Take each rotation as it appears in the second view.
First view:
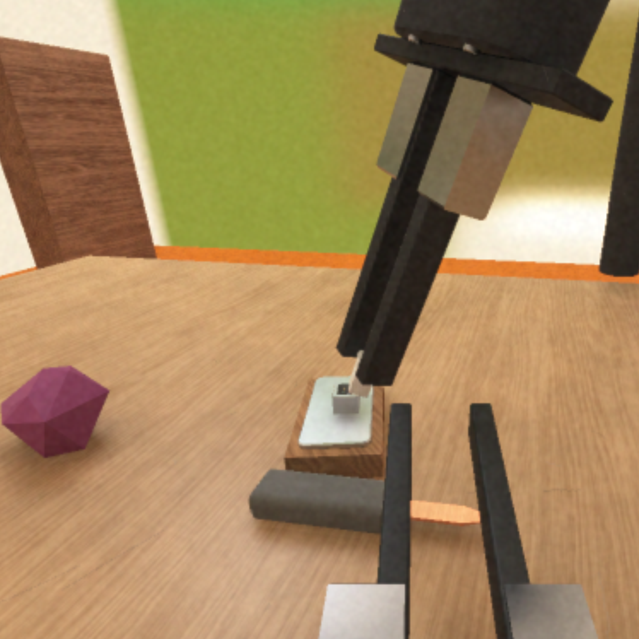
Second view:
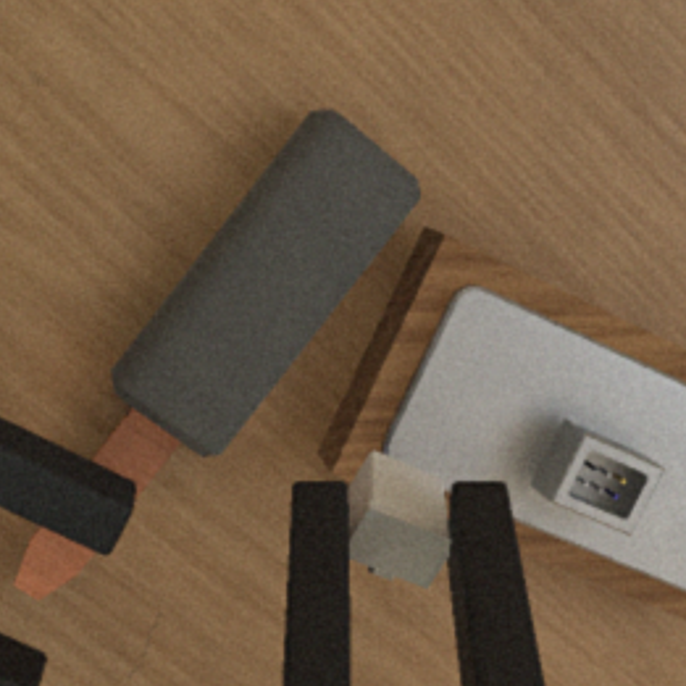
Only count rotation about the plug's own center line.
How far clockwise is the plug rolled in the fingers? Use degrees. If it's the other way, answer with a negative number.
26.0

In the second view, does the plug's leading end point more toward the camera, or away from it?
away

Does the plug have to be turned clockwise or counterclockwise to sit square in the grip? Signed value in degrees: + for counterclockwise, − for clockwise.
26.0
